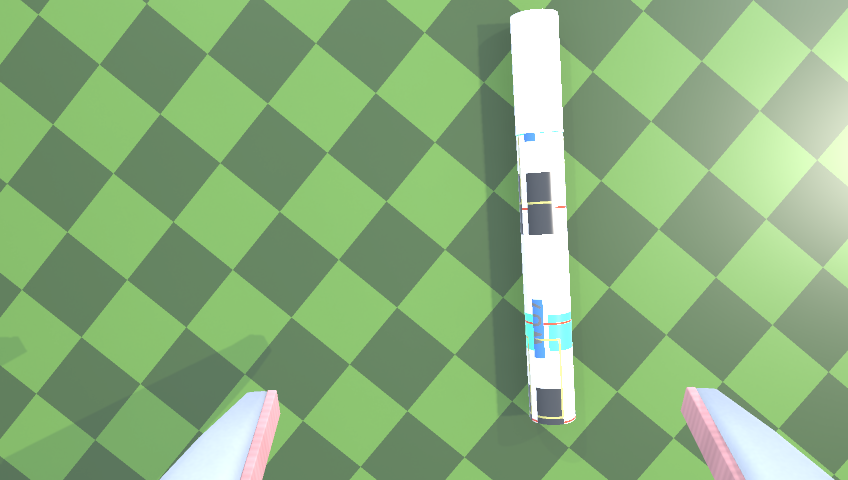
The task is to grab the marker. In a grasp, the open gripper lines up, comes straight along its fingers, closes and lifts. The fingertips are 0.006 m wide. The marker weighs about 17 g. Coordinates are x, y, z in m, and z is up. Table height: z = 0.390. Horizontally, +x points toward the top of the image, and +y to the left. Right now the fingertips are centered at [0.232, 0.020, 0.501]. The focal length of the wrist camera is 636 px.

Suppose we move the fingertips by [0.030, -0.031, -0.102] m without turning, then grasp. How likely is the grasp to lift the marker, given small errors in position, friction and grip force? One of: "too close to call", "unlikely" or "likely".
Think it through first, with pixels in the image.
Open fingertips: [434, 223] and [656, 221]
Their height above the table: 0.009 m
Way in: clear.
The fingers overlap it by 0.009 m from their tips.
Width at the pads: 0.015 m
Once gripped, the pads press on it about 5° from head-on.
Weight: about 17 g
Center of mass: [543, 219]
The pads can hold that.
Answer: likely

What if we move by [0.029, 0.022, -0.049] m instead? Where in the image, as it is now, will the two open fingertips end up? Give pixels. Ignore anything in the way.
[237, 232] and [527, 230]

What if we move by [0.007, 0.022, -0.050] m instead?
[238, 316] and [525, 314]
